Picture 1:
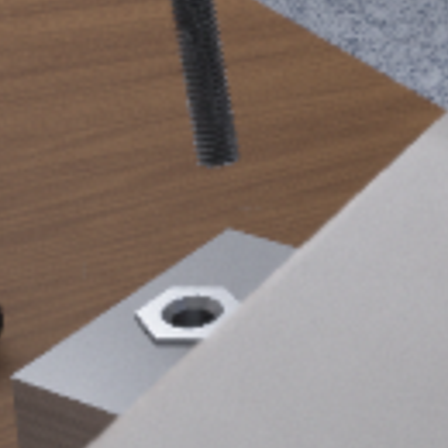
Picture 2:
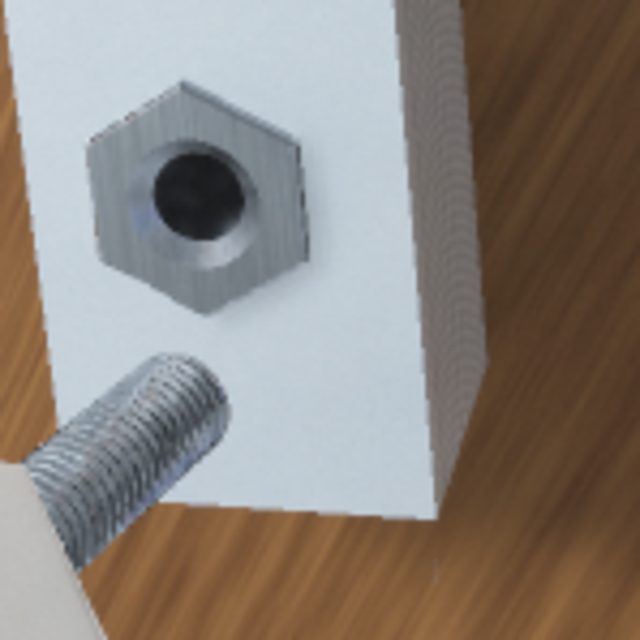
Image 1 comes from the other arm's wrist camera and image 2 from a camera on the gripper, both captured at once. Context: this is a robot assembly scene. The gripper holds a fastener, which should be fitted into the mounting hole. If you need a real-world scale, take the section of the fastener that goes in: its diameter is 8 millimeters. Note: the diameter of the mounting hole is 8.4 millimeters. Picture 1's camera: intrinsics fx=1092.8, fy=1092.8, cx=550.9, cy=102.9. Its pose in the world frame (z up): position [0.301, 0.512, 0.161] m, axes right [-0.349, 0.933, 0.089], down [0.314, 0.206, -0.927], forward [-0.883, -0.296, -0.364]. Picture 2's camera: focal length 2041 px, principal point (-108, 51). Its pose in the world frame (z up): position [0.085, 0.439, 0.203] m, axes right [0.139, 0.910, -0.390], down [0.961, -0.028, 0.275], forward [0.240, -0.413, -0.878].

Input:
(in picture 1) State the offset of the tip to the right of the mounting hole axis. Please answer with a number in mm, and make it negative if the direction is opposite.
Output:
5.8
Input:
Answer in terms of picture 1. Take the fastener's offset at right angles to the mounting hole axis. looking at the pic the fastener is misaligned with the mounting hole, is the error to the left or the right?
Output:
to the right
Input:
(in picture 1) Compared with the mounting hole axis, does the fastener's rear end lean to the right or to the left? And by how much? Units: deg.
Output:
7.3° left
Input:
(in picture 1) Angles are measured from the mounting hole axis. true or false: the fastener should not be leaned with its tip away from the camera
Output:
false
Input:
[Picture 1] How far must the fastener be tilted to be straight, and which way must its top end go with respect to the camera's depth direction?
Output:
7.9 degrees, top end toward the camera
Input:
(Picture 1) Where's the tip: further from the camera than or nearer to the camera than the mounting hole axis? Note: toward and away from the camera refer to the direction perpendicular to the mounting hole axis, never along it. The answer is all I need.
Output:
nearer
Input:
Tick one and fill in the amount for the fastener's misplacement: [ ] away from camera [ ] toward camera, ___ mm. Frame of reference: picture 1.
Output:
Toward camera, 6.9 mm
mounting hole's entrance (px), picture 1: (192, 311)
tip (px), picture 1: (219, 161)
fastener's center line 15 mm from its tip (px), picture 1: (206, 83)
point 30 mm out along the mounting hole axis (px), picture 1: (187, 177)
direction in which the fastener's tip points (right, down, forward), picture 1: [0.07, 0.96, 0.28]
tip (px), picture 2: (182, 401)
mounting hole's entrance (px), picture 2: (192, 204)
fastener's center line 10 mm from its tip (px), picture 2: (117, 457)
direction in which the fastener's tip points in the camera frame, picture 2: [0.56, -0.25, 0.79]
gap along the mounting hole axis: 36.2 mm
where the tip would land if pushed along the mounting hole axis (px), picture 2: (292, 225)
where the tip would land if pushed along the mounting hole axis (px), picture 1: (223, 327)
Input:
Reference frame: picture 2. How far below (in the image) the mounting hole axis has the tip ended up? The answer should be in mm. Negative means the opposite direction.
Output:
0.6
